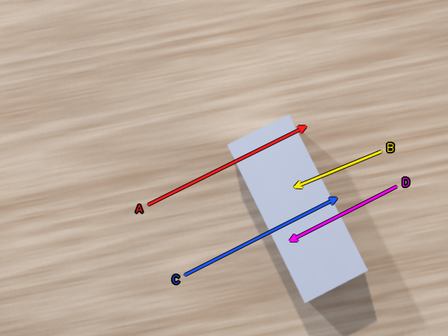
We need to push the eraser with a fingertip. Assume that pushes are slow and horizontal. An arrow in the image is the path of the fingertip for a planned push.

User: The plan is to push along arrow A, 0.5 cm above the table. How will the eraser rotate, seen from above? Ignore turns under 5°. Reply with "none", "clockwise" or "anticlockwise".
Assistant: clockwise
